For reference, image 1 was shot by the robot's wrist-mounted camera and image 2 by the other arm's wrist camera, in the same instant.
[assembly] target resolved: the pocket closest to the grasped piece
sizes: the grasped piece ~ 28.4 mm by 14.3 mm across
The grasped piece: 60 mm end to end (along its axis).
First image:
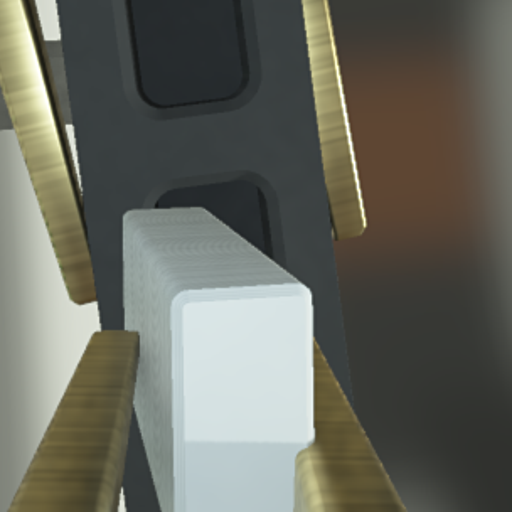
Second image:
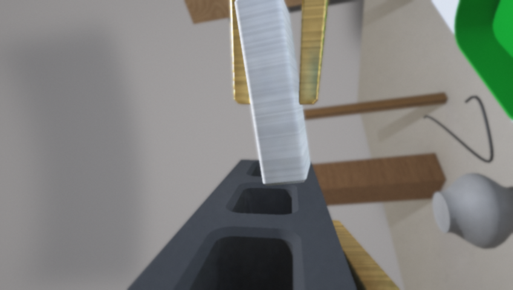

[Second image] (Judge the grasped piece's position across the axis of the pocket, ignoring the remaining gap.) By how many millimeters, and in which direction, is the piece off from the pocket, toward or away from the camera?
2 mm toward the camera
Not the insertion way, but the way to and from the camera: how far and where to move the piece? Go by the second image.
2 mm farther from the camera
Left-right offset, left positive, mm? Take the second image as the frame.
-9 mm
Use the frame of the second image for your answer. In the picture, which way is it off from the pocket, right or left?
right
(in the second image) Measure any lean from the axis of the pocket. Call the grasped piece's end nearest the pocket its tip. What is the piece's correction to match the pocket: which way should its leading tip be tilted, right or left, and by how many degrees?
Left, 9 degrees
